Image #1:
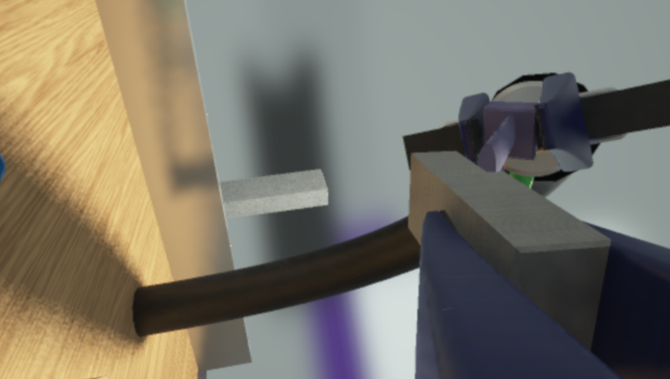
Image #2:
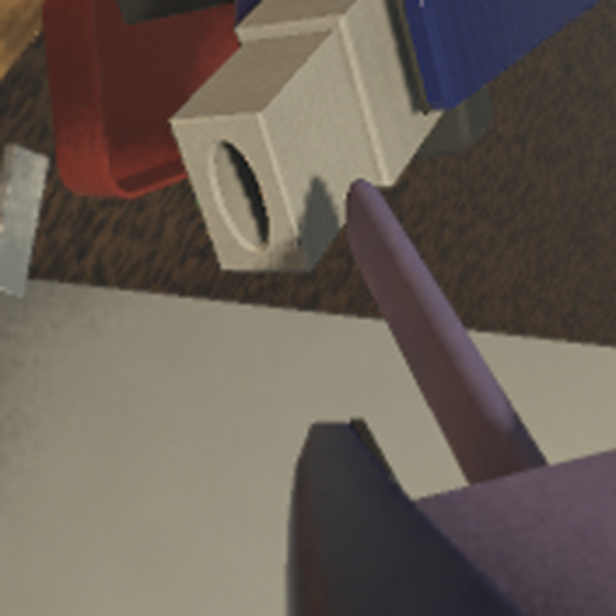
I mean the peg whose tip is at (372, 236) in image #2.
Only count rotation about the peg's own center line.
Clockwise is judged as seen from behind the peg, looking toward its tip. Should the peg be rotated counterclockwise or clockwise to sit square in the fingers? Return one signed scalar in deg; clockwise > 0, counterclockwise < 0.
16

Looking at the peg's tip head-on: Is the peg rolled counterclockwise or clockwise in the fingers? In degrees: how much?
16 deg clockwise

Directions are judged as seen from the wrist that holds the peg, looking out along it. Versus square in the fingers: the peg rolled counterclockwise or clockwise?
Counterclockwise
